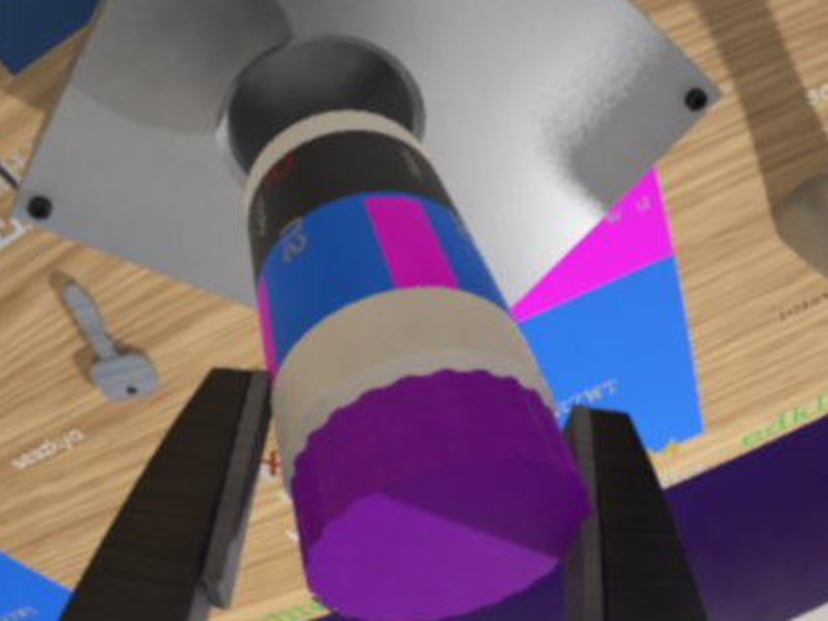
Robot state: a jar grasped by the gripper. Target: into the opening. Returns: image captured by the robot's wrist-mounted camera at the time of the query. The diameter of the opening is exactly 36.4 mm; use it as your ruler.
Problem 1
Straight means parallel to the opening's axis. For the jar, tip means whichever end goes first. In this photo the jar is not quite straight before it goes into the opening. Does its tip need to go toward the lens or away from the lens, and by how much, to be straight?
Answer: Toward the lens, 3.3°

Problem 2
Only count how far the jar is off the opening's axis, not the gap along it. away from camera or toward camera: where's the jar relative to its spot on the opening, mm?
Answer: away from camera, 5.2 mm

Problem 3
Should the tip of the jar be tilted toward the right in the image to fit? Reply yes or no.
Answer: yes

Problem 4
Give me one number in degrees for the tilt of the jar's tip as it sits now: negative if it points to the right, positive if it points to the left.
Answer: +2.5°

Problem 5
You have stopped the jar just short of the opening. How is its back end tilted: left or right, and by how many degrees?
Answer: Right, 2.5°
